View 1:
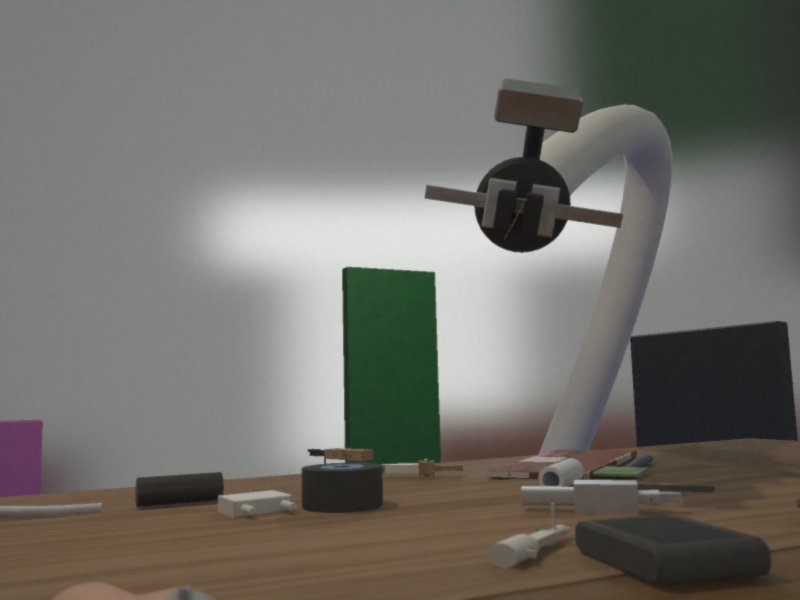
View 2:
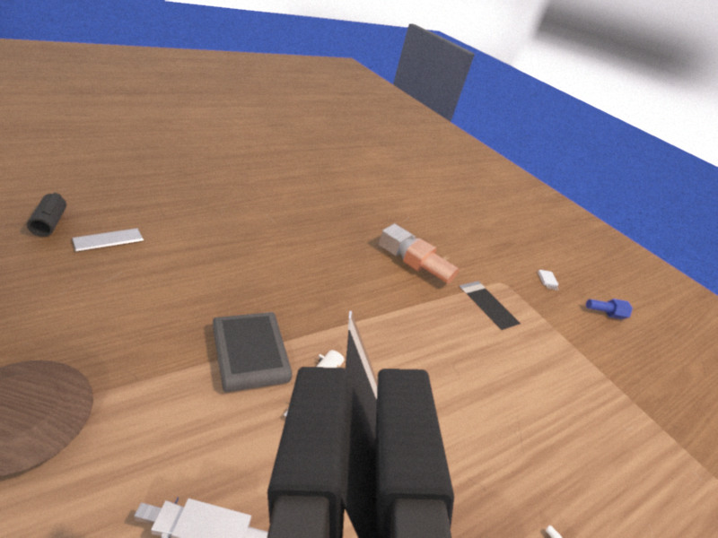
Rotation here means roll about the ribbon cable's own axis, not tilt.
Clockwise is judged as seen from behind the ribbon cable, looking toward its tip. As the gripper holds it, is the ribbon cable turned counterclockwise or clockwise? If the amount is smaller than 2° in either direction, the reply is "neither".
Counterclockwise
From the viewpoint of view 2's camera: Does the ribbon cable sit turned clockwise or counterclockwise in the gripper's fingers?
Counterclockwise
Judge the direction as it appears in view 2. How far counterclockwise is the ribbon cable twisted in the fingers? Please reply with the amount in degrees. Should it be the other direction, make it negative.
19.1
